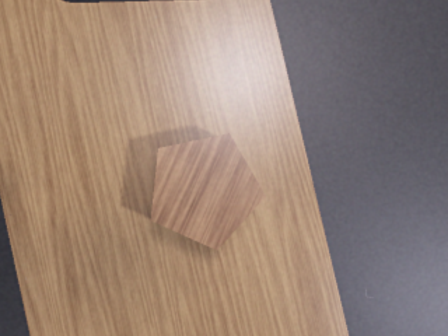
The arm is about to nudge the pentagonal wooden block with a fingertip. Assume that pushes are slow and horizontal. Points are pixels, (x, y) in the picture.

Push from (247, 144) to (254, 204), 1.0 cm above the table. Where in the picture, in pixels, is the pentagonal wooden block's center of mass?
(203, 190)

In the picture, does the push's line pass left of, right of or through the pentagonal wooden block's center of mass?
Right of it

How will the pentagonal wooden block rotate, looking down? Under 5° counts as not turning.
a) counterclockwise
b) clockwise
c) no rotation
b
